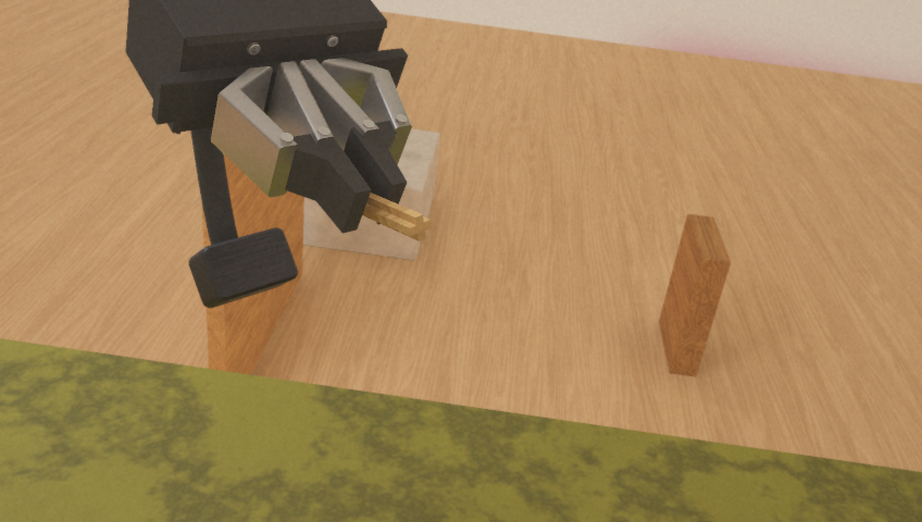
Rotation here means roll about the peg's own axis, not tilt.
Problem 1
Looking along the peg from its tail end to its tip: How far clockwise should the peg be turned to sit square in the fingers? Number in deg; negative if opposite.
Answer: -7

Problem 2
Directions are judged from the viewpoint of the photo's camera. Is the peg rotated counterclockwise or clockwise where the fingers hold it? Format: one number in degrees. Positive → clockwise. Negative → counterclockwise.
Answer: -7

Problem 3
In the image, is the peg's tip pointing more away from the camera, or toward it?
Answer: toward
